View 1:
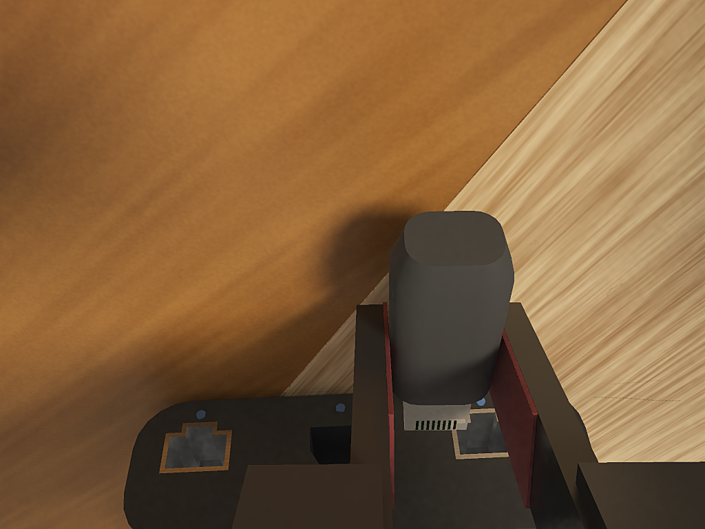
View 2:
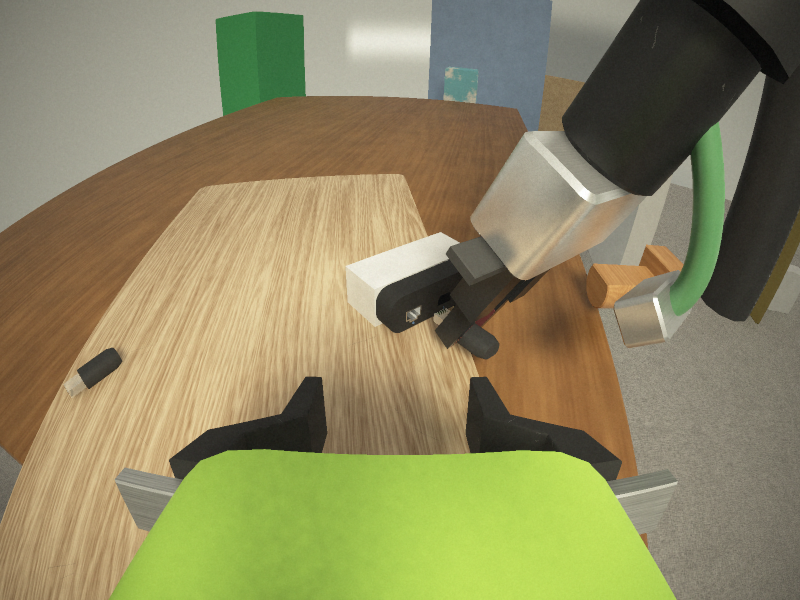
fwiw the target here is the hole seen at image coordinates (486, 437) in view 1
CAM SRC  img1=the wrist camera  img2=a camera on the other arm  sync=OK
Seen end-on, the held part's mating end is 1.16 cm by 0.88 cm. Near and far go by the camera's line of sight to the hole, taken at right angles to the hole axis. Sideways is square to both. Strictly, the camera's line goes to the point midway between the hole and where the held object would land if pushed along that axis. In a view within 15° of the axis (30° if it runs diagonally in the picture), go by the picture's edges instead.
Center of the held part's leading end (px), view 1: (434, 414)
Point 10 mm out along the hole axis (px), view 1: (492, 412)
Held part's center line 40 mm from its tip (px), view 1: (449, 283)
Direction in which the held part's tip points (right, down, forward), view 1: [0.04, 0.65, 0.76]
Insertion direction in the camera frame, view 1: [0.04, 0.68, 0.73]
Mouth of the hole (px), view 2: (413, 313)
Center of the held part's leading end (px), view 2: (439, 314)
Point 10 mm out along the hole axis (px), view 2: (422, 320)
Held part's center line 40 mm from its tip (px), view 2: (481, 343)
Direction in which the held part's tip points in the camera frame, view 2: [-0.62, -0.45, 0.65]
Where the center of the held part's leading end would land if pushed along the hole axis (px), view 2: (426, 304)
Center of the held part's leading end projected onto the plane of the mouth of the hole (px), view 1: (430, 450)
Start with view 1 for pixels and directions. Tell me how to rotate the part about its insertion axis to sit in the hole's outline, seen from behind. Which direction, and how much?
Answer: Counterclockwise, 2 degrees
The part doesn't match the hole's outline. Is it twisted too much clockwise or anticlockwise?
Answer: clockwise
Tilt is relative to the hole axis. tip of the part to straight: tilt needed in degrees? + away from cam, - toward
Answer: -2°
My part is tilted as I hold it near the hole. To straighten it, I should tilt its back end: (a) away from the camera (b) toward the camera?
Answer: a
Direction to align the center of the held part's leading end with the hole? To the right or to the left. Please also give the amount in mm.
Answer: Right, 11 mm
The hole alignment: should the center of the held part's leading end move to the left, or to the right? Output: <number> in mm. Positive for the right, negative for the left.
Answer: 11
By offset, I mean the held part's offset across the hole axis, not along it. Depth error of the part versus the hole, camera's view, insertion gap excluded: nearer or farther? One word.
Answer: nearer
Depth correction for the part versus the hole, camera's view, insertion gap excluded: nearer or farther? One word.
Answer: farther
